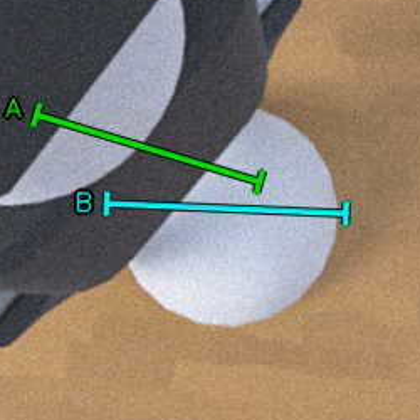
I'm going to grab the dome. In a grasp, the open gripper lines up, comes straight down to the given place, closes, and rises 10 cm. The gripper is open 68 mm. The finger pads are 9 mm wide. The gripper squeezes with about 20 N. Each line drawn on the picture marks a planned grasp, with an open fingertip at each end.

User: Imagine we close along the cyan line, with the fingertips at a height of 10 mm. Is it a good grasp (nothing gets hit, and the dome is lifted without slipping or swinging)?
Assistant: Yes
